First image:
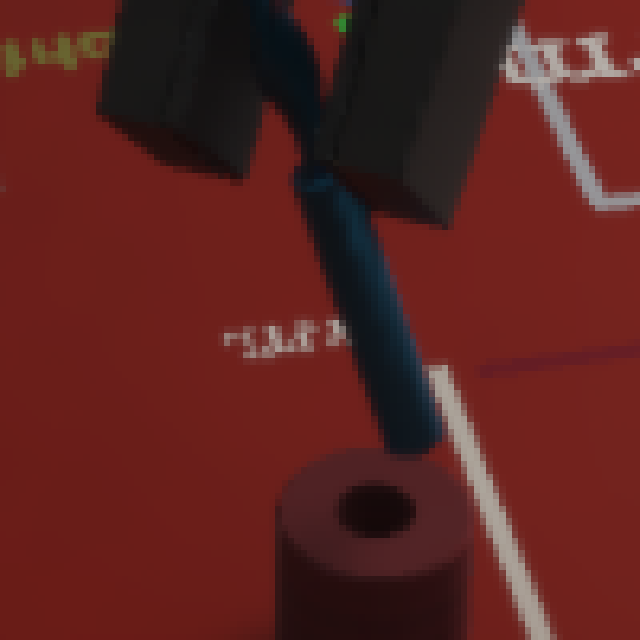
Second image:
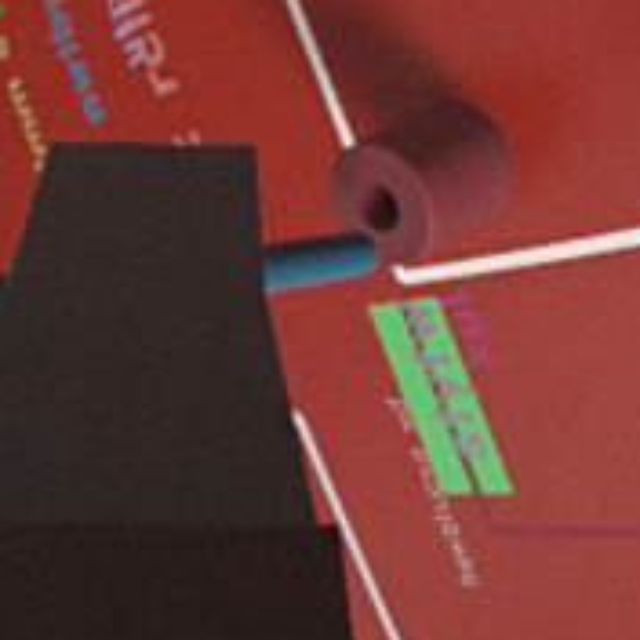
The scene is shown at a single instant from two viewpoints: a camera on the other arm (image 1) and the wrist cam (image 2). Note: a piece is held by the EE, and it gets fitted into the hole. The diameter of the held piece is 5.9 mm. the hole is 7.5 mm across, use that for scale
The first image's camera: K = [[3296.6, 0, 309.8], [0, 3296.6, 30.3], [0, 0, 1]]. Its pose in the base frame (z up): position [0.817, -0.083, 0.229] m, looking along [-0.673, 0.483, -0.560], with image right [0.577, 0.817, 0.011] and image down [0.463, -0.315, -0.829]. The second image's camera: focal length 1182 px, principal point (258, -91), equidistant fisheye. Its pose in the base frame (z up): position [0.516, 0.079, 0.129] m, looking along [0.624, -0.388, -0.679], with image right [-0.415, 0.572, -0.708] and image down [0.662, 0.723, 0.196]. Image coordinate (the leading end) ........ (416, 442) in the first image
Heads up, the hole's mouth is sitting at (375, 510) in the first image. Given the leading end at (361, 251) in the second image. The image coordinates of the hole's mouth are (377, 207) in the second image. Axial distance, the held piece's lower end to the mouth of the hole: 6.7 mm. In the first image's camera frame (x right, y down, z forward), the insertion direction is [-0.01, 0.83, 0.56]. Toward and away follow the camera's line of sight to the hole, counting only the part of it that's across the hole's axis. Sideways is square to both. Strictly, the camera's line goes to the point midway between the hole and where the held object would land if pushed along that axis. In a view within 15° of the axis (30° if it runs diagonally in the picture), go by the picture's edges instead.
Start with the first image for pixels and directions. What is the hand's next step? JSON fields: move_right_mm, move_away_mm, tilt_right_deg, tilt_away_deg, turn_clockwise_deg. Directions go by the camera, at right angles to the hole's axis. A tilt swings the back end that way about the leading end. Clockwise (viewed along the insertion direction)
{"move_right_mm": -3.5, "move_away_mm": -2.1, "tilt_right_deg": 18, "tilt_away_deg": -6, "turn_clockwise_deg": 0}
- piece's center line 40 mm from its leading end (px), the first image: (289, 80)
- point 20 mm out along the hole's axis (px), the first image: (380, 344)
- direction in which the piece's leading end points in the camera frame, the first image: [0.29, 0.85, 0.45]
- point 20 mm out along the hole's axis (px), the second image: (274, 265)
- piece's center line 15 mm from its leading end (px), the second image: (287, 264)
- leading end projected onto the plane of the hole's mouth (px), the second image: (393, 232)
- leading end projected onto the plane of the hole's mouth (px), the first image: (413, 496)

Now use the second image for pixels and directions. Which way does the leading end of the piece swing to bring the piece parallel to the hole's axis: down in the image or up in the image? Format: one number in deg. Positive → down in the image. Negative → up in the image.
-13

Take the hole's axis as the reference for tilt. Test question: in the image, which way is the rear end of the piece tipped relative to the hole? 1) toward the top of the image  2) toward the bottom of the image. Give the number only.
1
